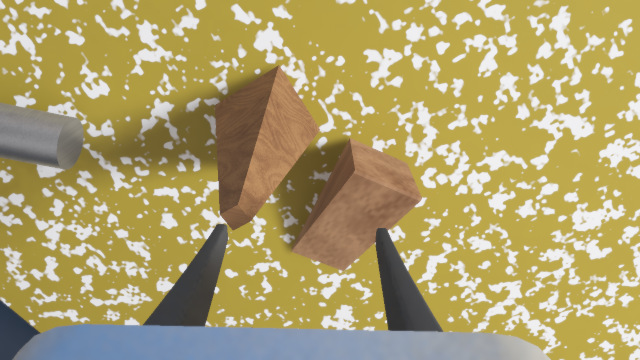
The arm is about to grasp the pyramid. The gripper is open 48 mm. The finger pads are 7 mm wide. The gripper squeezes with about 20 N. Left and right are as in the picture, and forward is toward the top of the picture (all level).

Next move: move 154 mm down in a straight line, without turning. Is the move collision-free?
No.
